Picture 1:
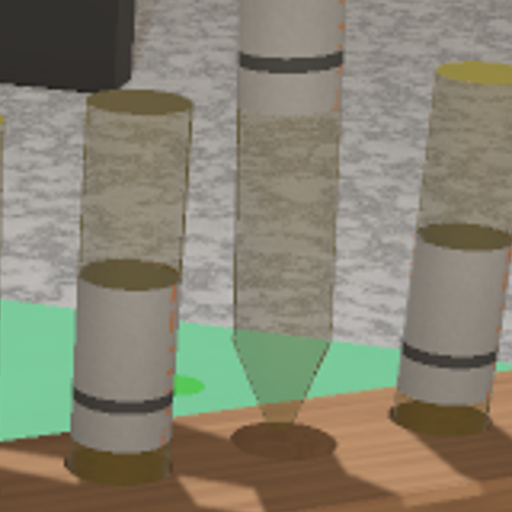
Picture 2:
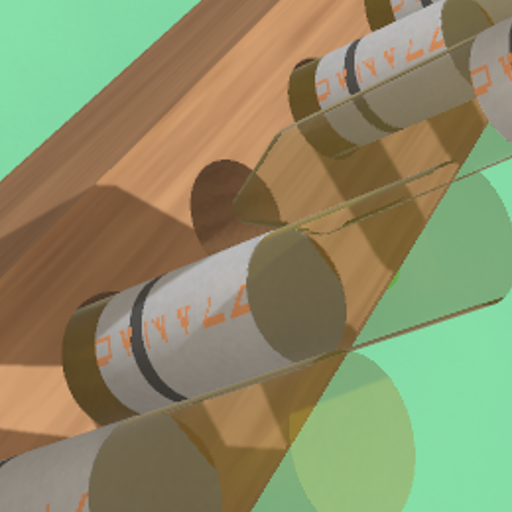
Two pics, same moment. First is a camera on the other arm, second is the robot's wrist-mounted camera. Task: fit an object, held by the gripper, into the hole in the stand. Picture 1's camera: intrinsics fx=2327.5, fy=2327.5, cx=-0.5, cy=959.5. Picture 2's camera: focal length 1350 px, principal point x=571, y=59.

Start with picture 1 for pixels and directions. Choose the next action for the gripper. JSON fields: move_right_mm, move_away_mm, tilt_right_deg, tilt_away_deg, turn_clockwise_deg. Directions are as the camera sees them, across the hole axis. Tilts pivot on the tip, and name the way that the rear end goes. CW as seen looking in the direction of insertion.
{"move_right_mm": 0.8, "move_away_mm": -0.4, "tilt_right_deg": 4, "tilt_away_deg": 0, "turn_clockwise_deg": 0}

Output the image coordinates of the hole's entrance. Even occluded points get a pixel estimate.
x=283, y=440

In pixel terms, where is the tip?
x=279, y=426

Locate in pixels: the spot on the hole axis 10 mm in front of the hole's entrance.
x=291, y=368

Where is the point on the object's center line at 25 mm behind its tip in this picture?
x=285, y=237

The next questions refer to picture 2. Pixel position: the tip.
x=243, y=209

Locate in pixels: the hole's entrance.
x=237, y=217

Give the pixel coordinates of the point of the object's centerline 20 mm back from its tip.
x=363, y=155

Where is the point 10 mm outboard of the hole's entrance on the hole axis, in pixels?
x=299, y=192

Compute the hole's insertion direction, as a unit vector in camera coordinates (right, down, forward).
[-0.82, 0.35, 0.46]

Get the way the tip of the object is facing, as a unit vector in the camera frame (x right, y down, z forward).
[-0.78, 0.35, 0.52]

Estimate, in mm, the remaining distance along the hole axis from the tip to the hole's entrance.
2 mm

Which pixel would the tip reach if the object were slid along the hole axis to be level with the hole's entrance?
x=231, y=214

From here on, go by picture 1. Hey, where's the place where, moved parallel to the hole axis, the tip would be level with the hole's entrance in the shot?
x=278, y=439

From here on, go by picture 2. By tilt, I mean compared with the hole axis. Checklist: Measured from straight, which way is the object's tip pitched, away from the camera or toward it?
The tip is pitched 3° away from the camera.

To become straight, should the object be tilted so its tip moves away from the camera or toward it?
It should be tilted so its tip moves toward the camera.
